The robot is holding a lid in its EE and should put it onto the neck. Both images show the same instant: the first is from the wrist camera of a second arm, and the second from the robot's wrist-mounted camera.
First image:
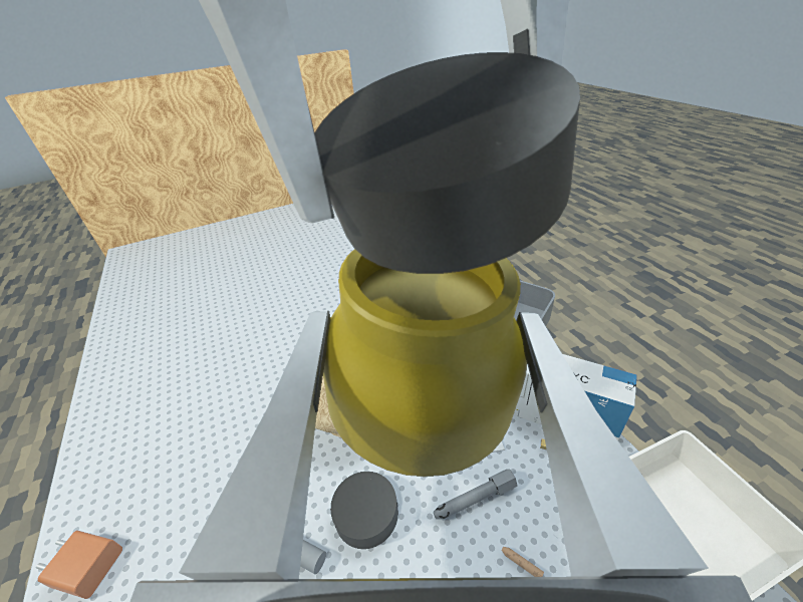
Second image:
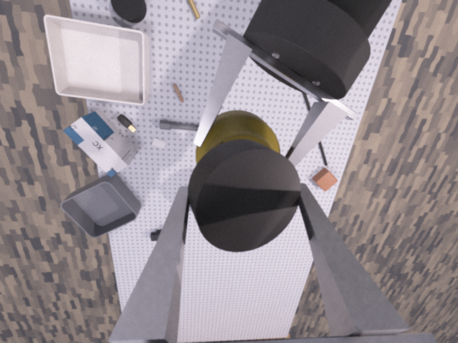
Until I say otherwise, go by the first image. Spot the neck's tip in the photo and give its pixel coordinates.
[429, 270]

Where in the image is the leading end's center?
[449, 192]

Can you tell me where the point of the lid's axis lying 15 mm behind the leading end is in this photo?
[440, 139]

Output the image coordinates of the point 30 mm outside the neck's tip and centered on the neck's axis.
[437, 171]

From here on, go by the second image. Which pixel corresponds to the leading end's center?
[236, 187]

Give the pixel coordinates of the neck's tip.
[241, 172]

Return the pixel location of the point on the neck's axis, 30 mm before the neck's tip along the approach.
[245, 192]

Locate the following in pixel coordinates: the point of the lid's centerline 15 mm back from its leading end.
[246, 198]

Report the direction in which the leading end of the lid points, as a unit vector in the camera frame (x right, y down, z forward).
[-0.34, -0.34, 0.88]

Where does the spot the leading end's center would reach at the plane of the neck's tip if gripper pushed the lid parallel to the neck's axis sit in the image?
[234, 172]

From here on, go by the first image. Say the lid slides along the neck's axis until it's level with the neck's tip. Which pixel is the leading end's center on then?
[441, 266]

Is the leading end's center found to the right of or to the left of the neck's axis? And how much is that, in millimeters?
Right, 4 mm

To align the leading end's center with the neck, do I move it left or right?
Left

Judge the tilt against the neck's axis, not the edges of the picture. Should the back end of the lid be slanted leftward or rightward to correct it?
It should be slanted rightward.

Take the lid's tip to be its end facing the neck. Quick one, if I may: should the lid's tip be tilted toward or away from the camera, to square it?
Toward

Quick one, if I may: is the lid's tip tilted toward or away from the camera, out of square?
Away

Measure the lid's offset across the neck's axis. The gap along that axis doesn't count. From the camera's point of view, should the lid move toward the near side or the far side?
Toward the near side.

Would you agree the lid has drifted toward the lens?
No
